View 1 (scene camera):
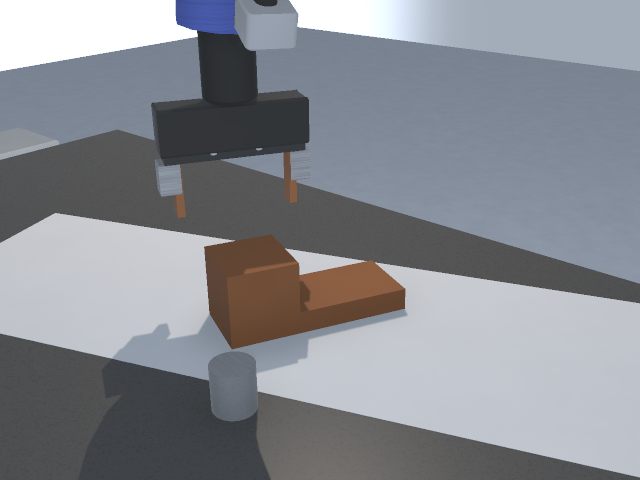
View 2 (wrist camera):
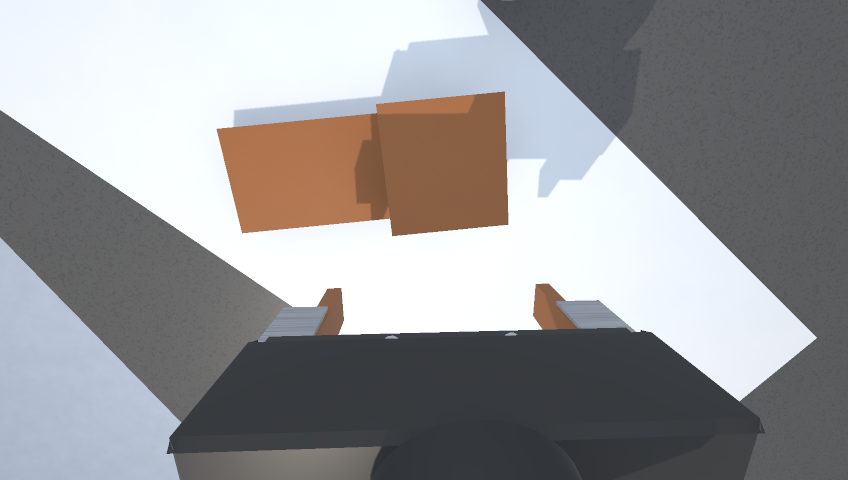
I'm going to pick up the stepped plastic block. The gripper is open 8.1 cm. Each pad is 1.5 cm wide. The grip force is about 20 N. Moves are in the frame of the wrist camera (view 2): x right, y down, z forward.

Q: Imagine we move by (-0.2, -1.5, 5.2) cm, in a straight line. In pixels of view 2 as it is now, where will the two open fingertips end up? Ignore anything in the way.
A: (361, 261) and (502, 258)

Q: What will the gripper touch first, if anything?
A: Nothing

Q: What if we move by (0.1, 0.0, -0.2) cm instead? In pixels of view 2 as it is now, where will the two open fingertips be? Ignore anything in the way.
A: (344, 304) and (537, 300)

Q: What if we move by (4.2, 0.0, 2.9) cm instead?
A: (439, 293) and (597, 289)

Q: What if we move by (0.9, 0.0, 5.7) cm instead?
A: (381, 285) and (518, 282)

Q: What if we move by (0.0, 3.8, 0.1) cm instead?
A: (343, 392) and (533, 387)
